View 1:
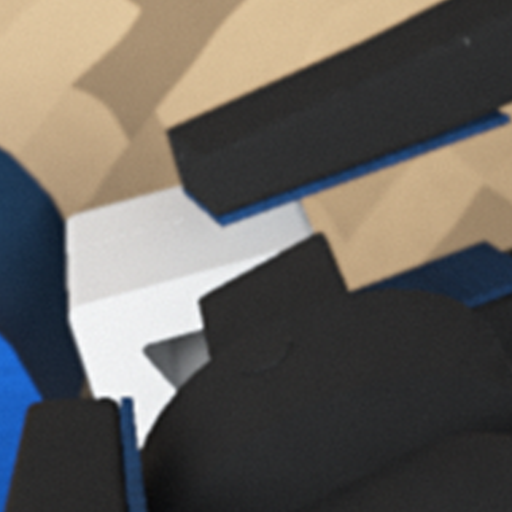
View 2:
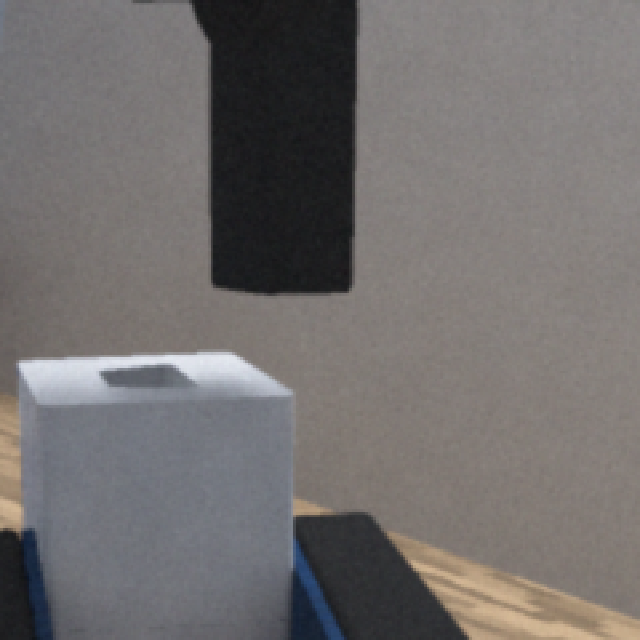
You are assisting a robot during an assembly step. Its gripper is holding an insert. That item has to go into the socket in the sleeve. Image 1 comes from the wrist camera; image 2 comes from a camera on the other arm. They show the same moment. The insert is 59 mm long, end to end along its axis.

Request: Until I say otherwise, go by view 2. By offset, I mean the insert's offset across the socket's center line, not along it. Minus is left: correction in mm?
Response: -8.3 mm
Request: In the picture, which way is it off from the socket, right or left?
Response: right
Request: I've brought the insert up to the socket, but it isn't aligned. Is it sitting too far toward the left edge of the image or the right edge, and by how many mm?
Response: The right edge, 8.3 mm
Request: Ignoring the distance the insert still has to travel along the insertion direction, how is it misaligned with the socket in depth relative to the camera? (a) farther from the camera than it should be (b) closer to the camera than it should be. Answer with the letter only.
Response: b
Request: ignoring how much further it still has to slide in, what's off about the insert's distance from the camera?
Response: it's too close
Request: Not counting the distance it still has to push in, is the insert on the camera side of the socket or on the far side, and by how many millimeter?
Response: On the camera side, 5.0 mm.
